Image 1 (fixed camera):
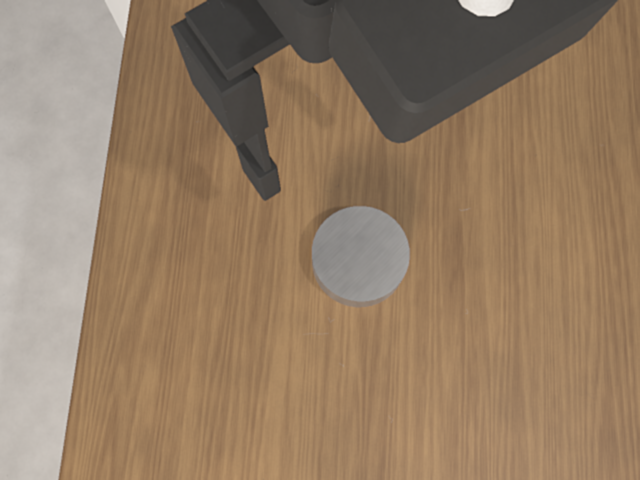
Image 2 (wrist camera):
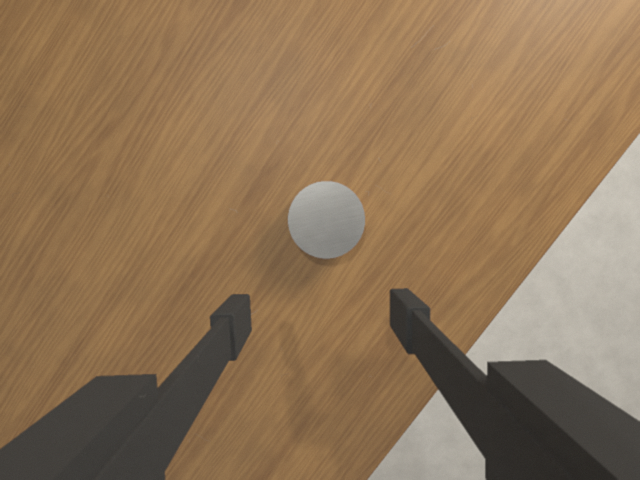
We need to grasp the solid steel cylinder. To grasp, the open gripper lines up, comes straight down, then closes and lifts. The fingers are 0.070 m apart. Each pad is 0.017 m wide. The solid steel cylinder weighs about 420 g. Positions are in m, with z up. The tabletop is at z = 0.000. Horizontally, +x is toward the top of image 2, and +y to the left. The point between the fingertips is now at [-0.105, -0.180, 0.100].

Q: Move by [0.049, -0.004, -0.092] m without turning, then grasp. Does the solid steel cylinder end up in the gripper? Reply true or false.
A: true
